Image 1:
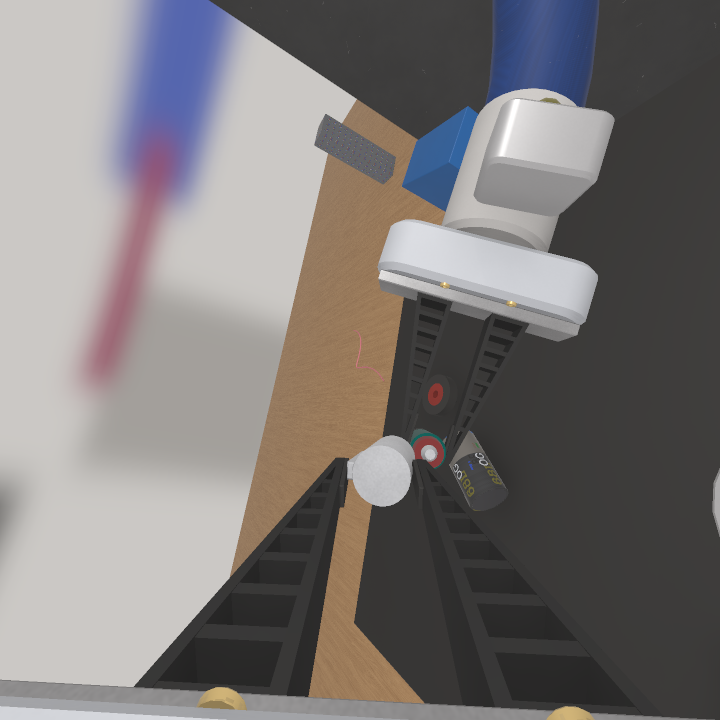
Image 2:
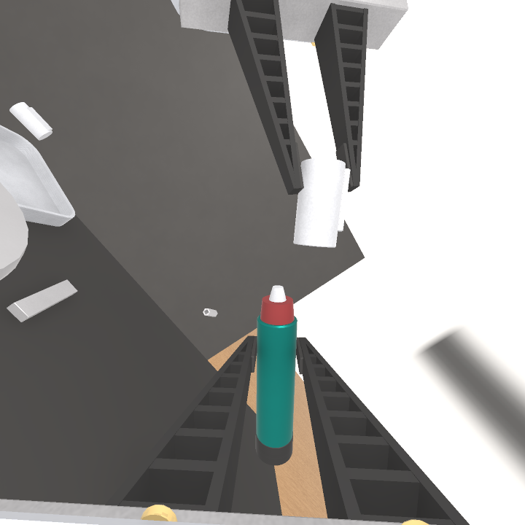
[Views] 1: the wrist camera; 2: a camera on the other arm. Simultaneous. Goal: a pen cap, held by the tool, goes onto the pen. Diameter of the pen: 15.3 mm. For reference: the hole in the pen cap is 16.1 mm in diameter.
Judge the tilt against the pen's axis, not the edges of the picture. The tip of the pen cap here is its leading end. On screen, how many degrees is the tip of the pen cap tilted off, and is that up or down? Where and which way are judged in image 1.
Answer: 2°, up

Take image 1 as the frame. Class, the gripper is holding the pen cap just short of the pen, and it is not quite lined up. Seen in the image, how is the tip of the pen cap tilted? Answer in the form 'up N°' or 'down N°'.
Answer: up 2°

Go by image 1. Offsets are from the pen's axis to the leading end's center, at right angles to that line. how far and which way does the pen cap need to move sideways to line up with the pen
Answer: 16.7 mm right

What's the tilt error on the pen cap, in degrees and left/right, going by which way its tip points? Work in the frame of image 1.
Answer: 5° right

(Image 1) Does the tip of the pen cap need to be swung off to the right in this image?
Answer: No.

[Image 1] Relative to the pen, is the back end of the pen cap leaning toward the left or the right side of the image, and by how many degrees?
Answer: Toward the left side, 5 degrees
